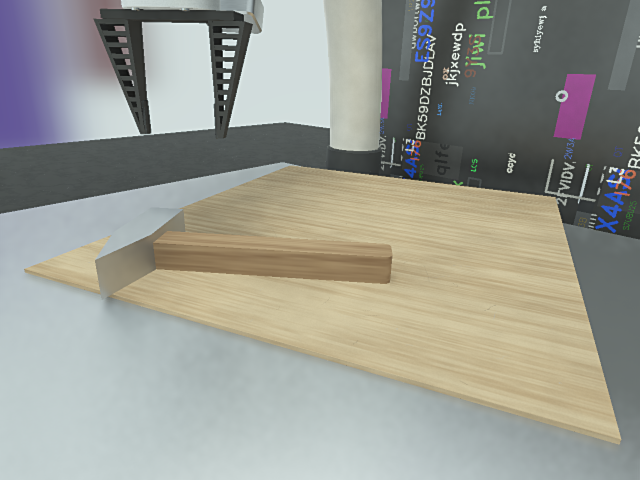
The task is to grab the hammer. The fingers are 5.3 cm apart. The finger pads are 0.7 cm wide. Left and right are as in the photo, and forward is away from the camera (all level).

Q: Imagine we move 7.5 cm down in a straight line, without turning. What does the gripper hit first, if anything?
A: The hammer
